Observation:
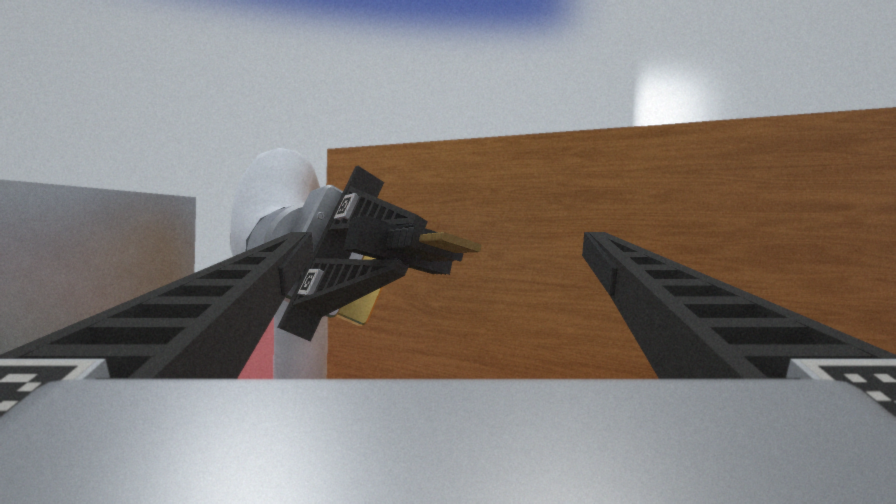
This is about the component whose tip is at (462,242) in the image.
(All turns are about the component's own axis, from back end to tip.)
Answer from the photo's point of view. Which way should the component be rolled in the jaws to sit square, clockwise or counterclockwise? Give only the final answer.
clockwise
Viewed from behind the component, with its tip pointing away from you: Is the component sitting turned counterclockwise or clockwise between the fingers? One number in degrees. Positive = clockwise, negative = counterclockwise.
13
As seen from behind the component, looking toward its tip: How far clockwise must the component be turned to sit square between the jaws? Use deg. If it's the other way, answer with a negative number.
-13
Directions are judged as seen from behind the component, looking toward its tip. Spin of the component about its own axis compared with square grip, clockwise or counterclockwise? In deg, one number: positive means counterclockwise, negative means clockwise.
-13
